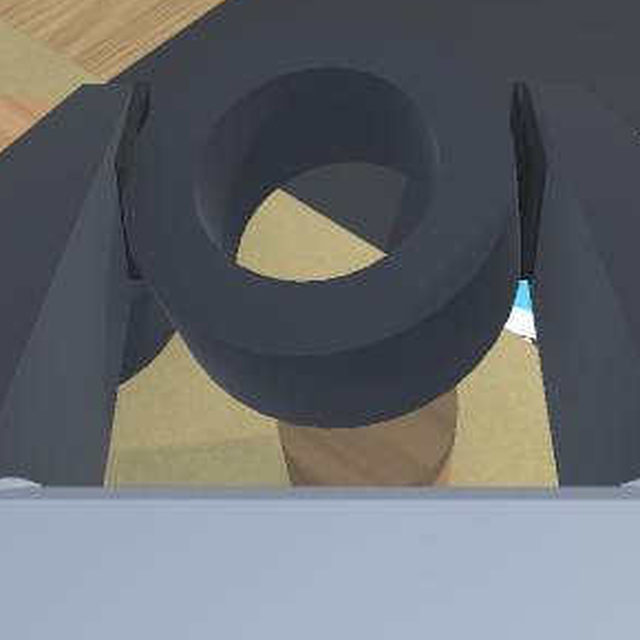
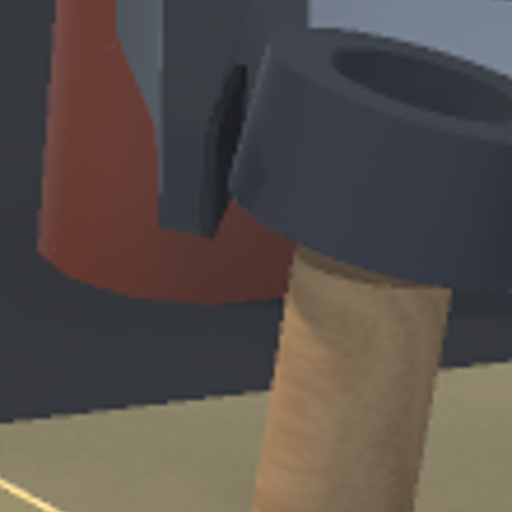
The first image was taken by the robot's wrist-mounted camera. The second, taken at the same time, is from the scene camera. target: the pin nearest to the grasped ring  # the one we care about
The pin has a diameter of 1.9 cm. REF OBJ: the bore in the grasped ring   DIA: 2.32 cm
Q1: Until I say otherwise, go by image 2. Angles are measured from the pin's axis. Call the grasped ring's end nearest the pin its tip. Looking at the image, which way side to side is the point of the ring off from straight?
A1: Left

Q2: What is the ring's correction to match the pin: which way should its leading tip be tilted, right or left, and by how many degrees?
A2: Right, 6.9 degrees

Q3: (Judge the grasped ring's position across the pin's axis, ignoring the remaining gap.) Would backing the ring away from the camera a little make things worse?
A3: No

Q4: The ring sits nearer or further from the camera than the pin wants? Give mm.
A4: Nearer, 12.9 mm.

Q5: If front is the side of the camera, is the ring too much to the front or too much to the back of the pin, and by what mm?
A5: Too much to the front, 12.9 mm.
